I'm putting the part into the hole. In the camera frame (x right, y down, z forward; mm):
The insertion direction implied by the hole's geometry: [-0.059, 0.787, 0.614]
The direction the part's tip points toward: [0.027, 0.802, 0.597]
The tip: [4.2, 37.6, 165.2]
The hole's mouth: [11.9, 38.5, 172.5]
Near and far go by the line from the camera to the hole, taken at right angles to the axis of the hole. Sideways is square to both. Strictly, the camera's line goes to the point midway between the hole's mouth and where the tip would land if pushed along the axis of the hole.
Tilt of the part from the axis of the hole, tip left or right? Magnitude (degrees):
Right, 5 degrees

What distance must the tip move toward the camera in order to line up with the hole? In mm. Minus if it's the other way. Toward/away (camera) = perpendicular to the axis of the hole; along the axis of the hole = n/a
-6.3

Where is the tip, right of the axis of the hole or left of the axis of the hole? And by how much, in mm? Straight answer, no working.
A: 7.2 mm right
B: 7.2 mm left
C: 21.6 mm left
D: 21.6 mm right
B

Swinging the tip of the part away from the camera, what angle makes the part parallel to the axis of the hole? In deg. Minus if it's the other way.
1
